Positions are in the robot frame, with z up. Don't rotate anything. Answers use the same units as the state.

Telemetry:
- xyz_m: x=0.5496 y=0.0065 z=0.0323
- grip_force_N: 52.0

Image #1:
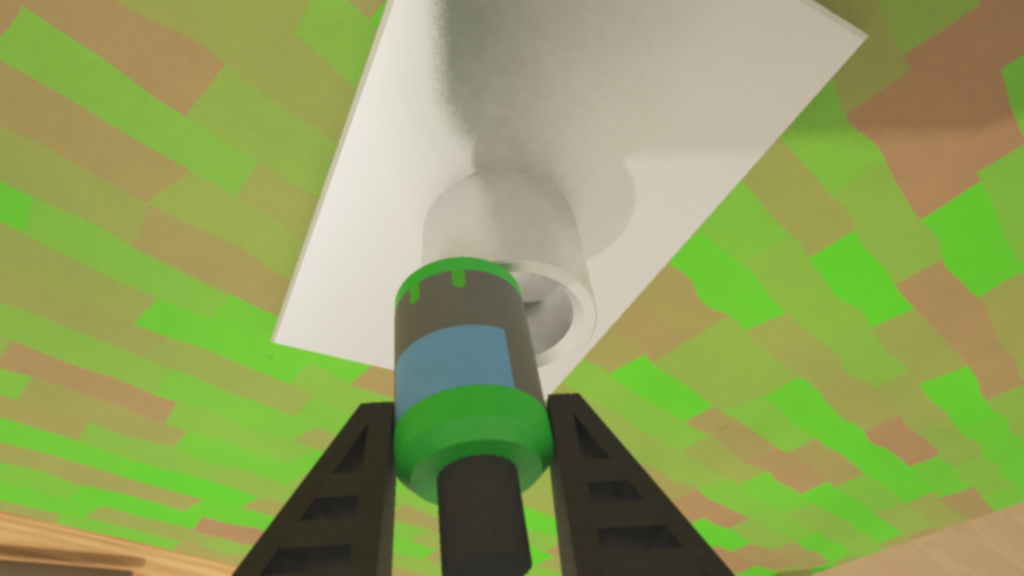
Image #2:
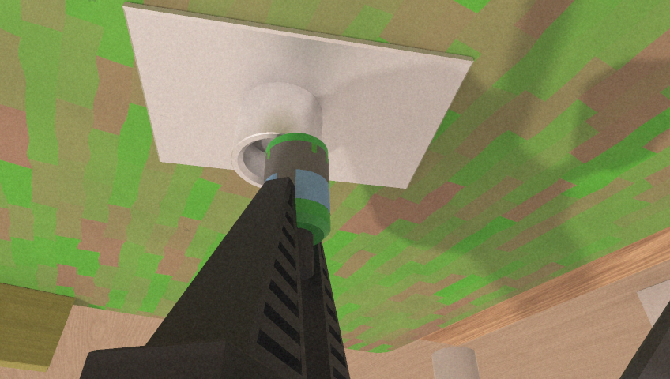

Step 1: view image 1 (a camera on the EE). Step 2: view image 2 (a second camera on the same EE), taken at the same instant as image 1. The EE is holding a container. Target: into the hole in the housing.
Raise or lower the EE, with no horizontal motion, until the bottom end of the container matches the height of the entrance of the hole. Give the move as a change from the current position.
x=0.0000 y=0.0000 z=-0.0027
